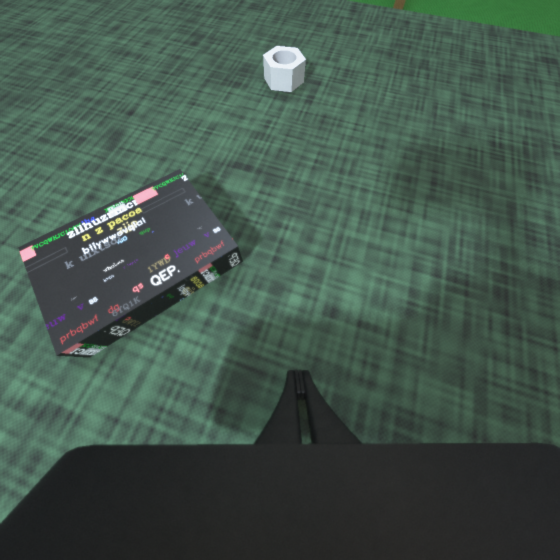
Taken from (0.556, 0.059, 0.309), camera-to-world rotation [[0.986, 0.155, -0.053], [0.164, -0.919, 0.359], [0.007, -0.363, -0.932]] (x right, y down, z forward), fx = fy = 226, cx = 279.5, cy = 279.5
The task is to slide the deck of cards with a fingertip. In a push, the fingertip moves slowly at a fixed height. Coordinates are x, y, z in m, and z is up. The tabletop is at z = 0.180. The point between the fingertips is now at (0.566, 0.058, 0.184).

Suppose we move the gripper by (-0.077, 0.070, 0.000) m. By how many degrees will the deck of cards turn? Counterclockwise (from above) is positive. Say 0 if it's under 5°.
27
